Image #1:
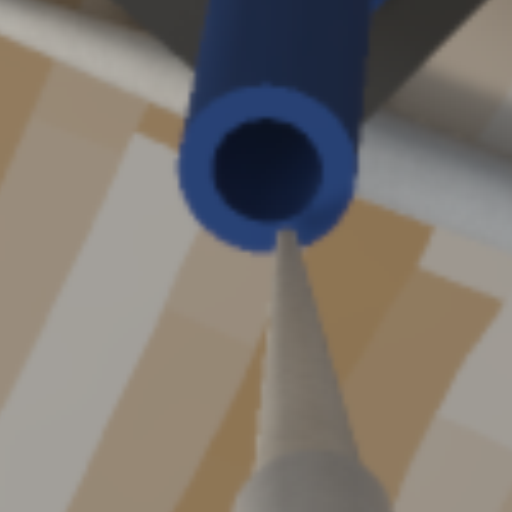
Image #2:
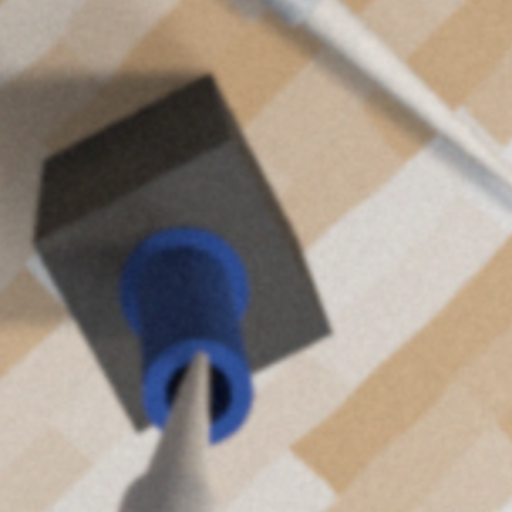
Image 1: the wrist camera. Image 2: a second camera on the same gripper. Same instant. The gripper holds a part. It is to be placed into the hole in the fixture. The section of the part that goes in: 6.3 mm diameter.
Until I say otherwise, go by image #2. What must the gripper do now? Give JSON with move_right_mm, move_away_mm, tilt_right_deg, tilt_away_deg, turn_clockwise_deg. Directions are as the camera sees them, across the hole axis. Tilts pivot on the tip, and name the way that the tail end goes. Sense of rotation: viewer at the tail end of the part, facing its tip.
{"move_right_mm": -0.7, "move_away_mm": 3.9, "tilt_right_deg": 6, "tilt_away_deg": -1, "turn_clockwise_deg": 0}
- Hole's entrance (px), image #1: [267, 170]
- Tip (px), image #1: [286, 238]
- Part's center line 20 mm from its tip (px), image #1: [297, 354]
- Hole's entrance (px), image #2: [198, 394]
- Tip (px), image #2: [200, 358]
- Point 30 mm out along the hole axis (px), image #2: [211, 486]
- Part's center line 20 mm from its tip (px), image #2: [188, 422]
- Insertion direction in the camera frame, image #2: [0.00, -0.25, 0.97]
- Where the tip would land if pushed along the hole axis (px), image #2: [200, 354]
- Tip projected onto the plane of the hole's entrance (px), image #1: [287, 229]
